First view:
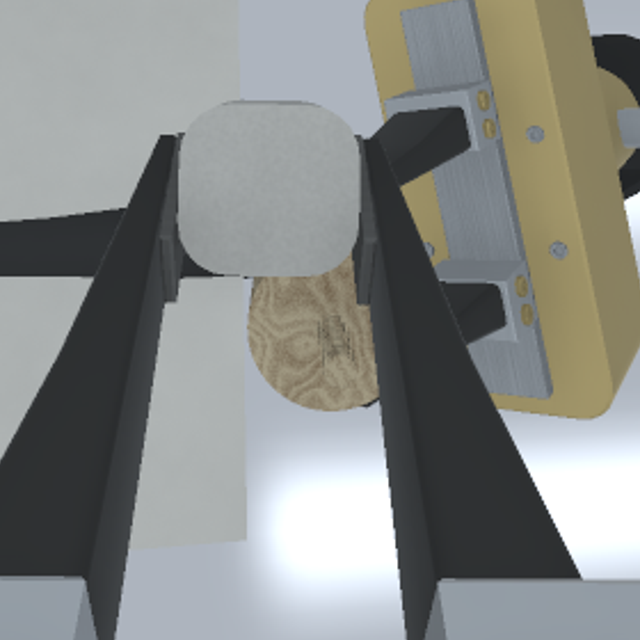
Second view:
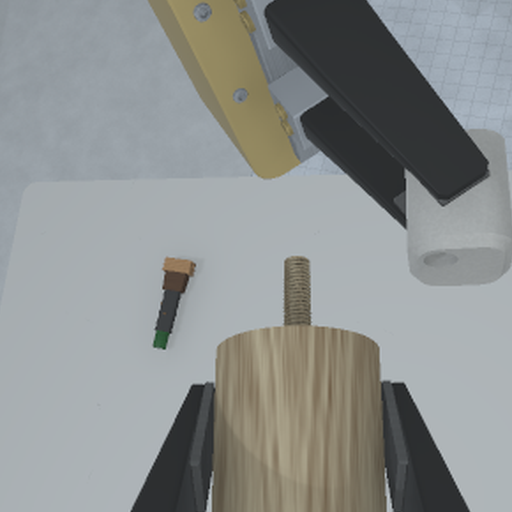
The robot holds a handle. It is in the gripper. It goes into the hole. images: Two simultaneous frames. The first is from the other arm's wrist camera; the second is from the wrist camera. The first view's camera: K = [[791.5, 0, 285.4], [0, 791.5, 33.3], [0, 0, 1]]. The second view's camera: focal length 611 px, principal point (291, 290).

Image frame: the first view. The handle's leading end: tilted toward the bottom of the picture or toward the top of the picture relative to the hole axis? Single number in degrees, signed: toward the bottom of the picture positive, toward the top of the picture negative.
3.4

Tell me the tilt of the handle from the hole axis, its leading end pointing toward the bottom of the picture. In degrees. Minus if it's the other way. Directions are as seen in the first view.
3.4

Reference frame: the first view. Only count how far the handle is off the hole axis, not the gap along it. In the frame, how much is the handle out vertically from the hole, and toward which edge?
31.1 mm, toward the bottom edge

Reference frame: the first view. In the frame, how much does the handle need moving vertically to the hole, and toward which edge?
31.1 mm, toward the top edge

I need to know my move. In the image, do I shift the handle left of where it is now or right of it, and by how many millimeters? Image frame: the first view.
Left of it, 7.6 mm

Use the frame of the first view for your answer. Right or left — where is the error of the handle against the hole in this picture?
Right
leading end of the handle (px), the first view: (340, 372)
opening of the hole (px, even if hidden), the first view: (297, 193)
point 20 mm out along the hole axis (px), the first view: (293, 179)
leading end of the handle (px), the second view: (296, 261)
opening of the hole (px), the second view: (440, 260)
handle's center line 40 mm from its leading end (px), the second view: (298, 444)
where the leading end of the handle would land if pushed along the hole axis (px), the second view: (297, 251)
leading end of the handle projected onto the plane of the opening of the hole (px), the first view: (341, 377)

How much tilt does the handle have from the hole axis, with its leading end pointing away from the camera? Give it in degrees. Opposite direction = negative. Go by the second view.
0.5

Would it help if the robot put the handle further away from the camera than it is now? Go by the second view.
Yes
